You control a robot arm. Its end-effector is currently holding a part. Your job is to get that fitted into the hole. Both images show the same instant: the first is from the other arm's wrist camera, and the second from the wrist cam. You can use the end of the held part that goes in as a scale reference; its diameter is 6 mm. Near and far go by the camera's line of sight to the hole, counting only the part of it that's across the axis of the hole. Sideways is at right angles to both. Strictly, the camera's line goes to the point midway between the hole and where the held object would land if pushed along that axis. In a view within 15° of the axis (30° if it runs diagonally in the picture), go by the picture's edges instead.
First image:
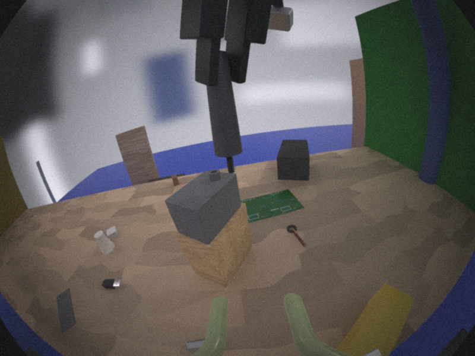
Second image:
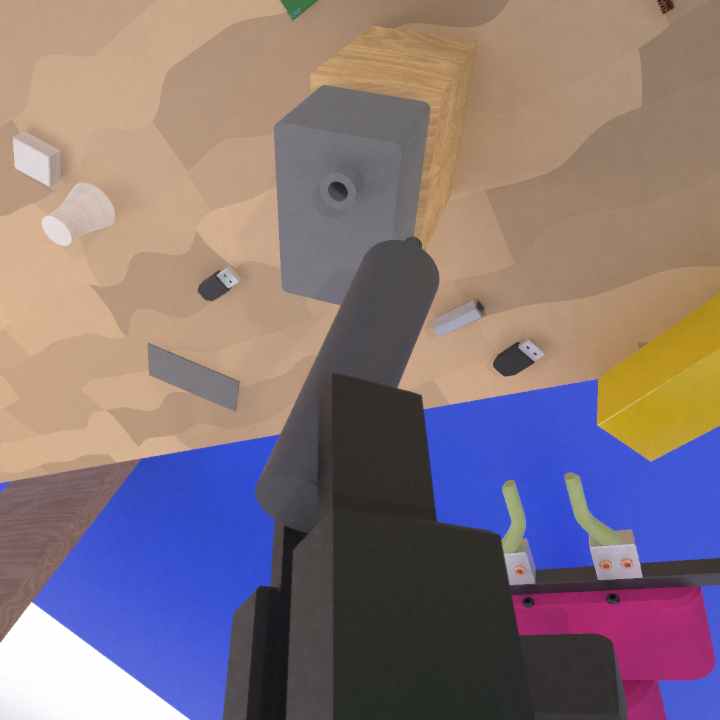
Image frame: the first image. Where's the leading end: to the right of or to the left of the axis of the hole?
Right
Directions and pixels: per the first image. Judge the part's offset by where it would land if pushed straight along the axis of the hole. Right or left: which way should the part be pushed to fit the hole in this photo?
It should be pushed to the left.
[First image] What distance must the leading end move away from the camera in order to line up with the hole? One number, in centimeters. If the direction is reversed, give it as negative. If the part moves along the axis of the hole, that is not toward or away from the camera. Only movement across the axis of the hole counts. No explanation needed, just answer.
2.42
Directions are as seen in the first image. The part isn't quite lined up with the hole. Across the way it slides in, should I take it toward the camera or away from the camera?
away
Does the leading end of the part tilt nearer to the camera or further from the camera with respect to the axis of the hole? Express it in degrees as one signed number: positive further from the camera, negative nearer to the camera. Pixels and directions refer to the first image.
0.8
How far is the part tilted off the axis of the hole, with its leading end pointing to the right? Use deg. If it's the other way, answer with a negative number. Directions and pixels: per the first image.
-1.4
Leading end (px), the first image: [231, 172]
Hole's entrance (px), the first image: [213, 171]
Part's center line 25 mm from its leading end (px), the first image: [227, 144]
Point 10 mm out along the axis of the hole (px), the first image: [211, 162]
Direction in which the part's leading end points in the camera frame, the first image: [0.11, 0.89, 0.45]
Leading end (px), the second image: [413, 244]
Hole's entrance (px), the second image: [337, 191]
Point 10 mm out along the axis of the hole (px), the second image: [327, 205]
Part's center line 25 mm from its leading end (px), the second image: [394, 288]
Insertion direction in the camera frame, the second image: [0.31, -0.64, 0.71]
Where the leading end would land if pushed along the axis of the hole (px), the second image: [418, 234]
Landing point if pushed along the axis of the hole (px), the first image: [232, 178]
